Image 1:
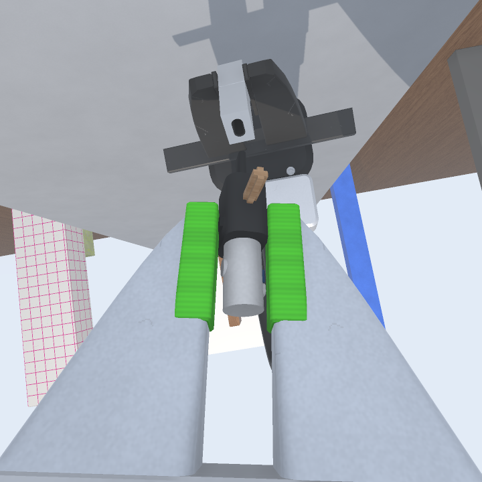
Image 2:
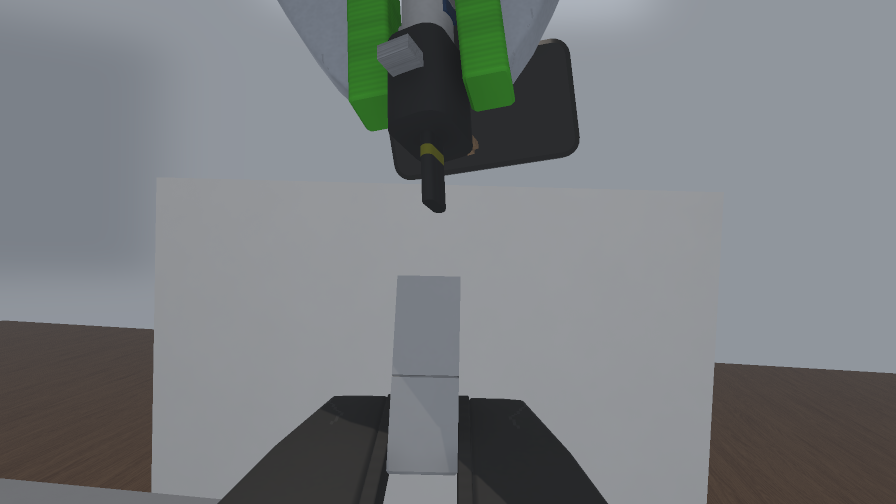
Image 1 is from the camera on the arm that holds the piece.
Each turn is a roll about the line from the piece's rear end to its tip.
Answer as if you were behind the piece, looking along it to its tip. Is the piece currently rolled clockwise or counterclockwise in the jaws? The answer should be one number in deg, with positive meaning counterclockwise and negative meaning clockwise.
-14
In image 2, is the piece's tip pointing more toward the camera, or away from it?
Toward
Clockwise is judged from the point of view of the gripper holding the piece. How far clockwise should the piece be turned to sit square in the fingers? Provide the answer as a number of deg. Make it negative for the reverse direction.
-14
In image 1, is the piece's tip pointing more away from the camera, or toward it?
Away
